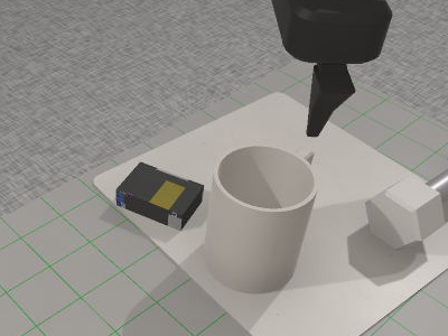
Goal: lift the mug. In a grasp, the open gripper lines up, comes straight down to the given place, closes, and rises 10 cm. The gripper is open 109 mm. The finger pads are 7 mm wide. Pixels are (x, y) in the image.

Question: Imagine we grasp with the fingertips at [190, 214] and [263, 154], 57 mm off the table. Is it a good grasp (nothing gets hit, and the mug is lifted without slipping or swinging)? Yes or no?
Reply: No
